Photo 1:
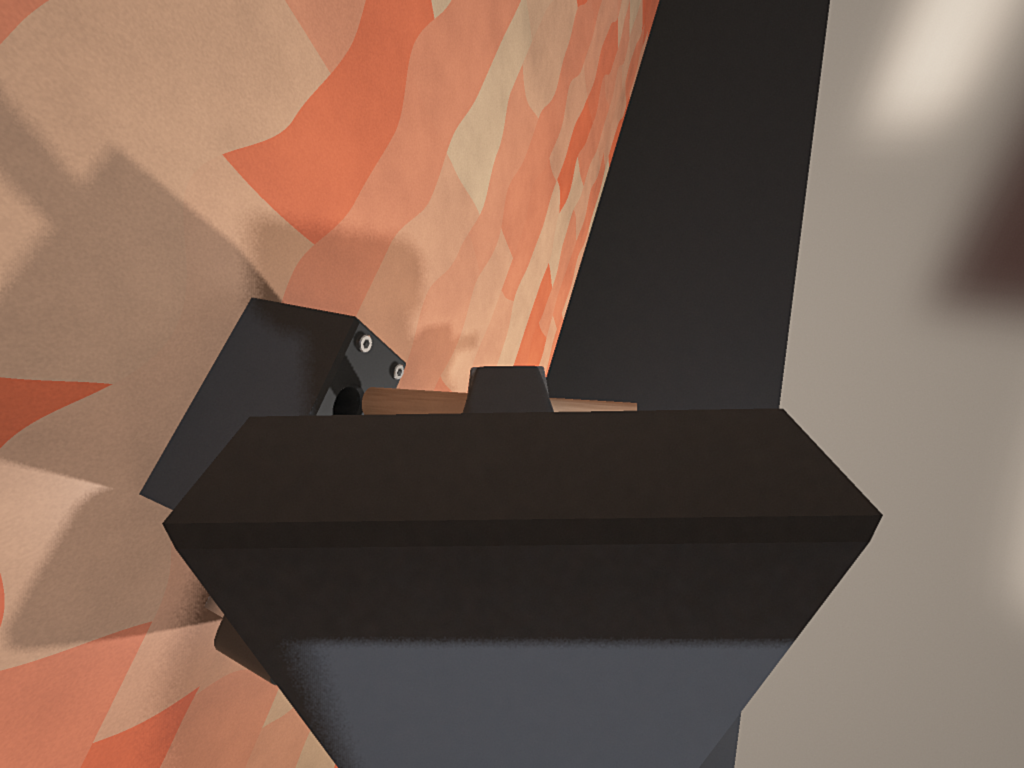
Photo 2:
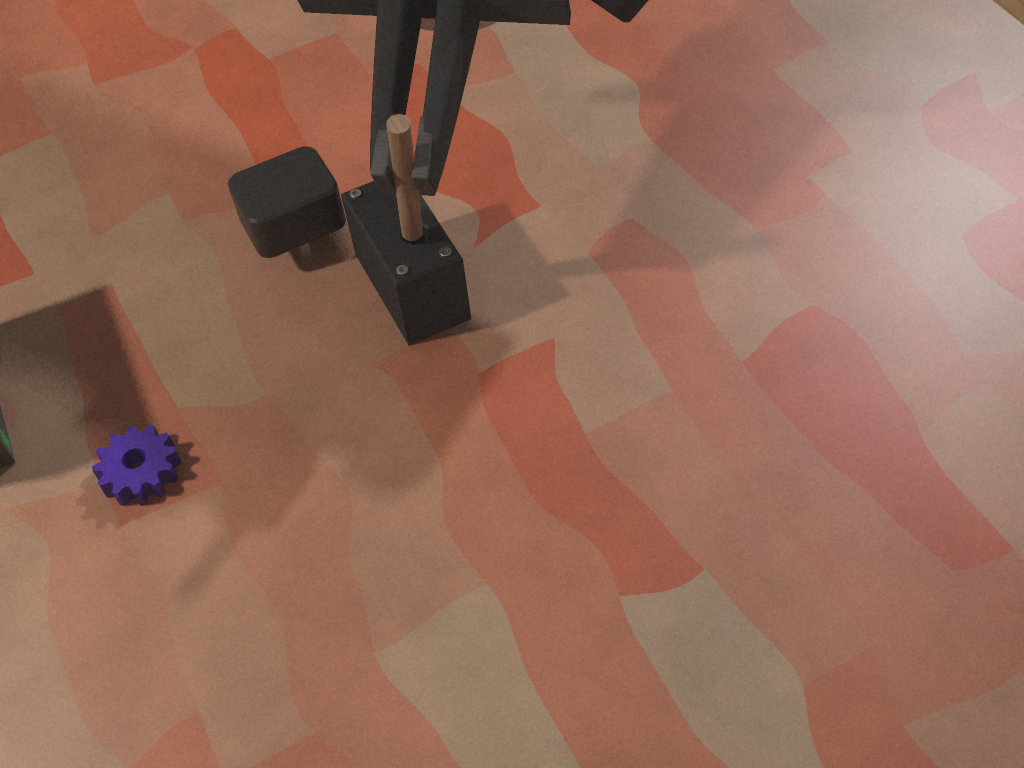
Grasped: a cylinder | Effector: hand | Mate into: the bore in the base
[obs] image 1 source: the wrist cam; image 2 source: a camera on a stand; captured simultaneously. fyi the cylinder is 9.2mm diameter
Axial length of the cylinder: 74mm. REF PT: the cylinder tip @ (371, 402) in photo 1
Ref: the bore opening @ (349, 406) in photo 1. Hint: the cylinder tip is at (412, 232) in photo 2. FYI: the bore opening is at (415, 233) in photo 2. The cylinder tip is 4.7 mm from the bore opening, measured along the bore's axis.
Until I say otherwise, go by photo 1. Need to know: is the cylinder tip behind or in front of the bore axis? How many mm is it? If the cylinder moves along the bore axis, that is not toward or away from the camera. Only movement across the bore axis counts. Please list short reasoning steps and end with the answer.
Photo 1: tip at (371, 402), bore at (349, 406)
Photo 2: tip at (412, 232), bore at (415, 233)
Let g be the gap along the axis, d the offset away from photo 1's camera, and s the offset downward in photo 1
s ≈ -2.7 mm
In photo 1 it looks 5.4 mm out along the axis: 0.78 g + 0.62 d + 0.01 s = 5.4
In photo 2 it looks -1.3 mm across the axis (right is positive): -0.9 d - 0.44 s = -1.3
Solving: g = 4.8 mm, d = 2.8 mm
=> 2.8 mm behind
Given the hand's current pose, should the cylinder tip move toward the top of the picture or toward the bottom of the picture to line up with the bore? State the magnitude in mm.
2.7 mm down
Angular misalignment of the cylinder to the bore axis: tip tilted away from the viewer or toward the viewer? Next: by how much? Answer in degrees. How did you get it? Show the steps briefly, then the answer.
Tip at (371, 402)
20 mm back along its center line: (433, 407)
If it were straight, that would be at (429, 418)
The difference has a component of 1.5 px away from the viewer
At about 1.7 px/mm, that's 1.5 / 1.7 = 0.9 mm
Its tail end leans asin(0.9 / 20) = 3° that way, so its tip points toward the viewer
=> 3° toward
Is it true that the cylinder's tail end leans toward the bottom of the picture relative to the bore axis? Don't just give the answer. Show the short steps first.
Tip at (371, 402)
20 mm back along its center line: (433, 407)
If it were straight, that would be at (429, 418)
The difference has a component of 11.9 px toward the top of the picture
At about 3.6 px/mm, that's 11.9 / 3.6 = 3.3 mm
Its tail end leans asin(3.3 / 20) = 9° that way, so its tip points toward the bottom of the picture
=> No
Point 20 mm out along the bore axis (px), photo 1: (407, 422)
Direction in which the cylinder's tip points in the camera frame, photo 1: [-0.96, -0.05, 0.27]
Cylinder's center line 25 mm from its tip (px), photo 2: (408, 198)
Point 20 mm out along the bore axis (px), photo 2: (409, 201)
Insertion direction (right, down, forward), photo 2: [0.07, 0.59, 0.80]
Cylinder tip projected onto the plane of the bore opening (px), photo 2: (413, 239)
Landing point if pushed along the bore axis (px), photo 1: (358, 399)
